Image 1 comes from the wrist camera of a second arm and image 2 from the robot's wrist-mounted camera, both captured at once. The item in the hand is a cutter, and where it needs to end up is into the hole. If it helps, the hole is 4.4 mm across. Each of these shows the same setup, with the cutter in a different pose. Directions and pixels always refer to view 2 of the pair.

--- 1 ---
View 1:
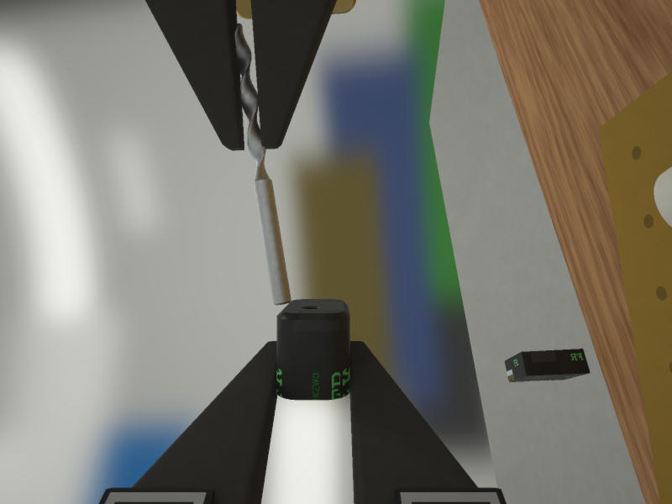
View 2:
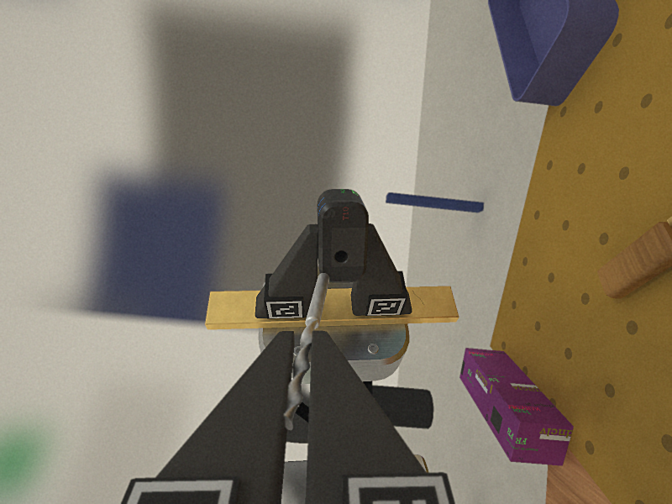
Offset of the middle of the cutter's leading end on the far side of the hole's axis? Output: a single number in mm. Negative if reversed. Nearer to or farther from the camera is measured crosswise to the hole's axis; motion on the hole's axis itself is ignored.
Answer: 5.8

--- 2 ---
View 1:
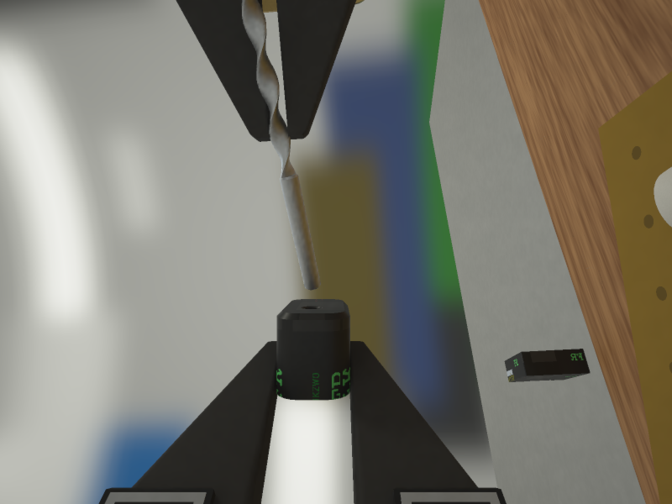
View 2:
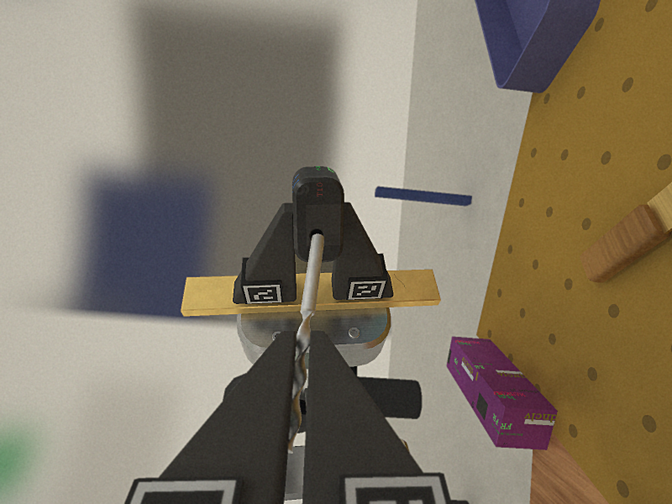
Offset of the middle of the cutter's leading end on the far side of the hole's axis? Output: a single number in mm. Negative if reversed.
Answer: -1.3
